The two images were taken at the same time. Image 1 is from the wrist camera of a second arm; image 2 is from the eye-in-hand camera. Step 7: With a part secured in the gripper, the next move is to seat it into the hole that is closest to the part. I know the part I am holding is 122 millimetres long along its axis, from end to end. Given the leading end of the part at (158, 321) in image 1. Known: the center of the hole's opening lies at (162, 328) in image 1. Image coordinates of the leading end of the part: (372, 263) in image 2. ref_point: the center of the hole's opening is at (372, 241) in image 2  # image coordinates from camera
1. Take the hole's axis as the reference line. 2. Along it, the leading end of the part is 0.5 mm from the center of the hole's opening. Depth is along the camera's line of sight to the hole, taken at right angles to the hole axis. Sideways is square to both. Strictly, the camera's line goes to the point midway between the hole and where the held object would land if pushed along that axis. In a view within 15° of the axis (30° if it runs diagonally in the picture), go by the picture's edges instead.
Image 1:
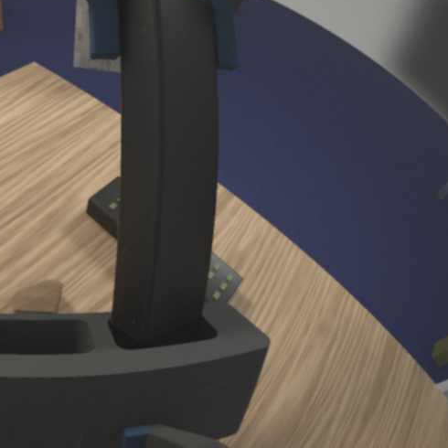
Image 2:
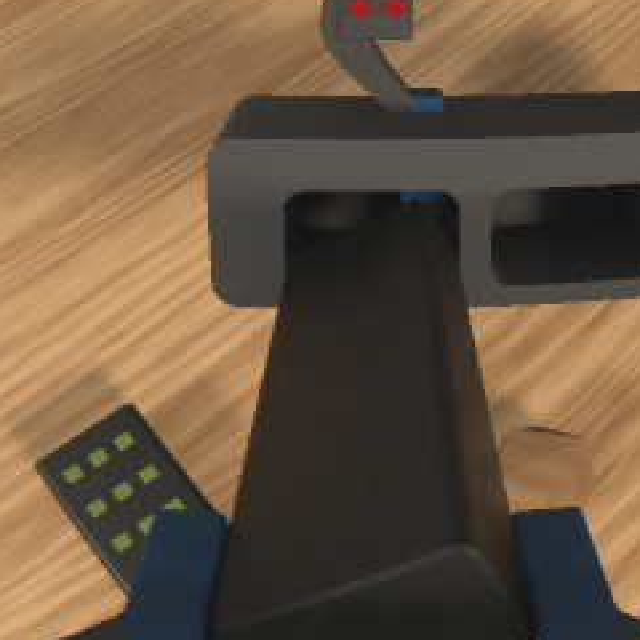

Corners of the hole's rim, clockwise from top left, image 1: (105, 317), (196, 309), (222, 337), (118, 351)
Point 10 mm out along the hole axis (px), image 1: (166, 305)
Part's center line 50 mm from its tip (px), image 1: (171, 192)
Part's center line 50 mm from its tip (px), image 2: (371, 367)
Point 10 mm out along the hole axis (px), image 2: (372, 257)
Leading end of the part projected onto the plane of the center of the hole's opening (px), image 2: (372, 262)
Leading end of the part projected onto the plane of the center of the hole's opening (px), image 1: (158, 322)
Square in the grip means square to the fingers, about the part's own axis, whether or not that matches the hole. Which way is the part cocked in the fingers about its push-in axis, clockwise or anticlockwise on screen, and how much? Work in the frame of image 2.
anticlockwise, 28°
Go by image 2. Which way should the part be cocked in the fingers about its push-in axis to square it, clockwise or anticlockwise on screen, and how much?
clockwise, 28°
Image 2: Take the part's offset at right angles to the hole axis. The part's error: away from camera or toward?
Away from the camera.
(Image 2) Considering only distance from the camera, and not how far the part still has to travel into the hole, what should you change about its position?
Move it closer to the camera
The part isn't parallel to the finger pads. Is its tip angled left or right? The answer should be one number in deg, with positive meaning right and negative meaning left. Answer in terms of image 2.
+1
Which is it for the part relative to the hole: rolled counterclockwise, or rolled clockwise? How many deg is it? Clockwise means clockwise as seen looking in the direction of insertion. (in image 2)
Counterclockwise, 28°
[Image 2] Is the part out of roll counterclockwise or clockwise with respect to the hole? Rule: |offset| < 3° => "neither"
Counterclockwise
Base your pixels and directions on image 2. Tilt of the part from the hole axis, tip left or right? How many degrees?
Right, 1°
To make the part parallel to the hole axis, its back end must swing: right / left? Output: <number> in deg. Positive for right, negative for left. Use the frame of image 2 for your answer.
+1
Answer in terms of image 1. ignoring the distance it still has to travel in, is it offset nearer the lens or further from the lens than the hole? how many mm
further from the lens, 5 mm
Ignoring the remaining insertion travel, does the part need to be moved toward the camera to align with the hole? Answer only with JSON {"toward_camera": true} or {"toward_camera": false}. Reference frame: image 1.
{"toward_camera": true}
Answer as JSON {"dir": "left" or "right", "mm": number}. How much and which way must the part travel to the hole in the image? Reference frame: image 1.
{"dir": "right", "mm": 2}
